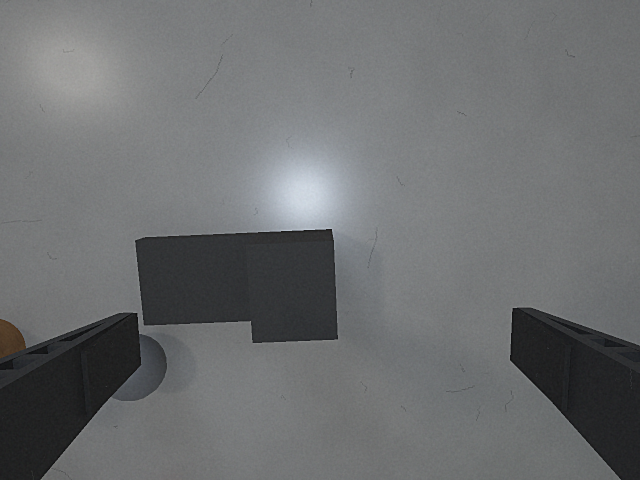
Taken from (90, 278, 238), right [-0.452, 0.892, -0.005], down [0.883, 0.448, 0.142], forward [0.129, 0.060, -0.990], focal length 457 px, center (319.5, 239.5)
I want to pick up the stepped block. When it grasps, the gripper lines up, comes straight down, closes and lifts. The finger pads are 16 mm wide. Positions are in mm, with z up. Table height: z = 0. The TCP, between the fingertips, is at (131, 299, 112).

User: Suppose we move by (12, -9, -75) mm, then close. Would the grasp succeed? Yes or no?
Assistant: Yes

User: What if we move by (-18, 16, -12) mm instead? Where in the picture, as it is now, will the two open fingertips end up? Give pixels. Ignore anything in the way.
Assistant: (225, 296) and (569, 292)
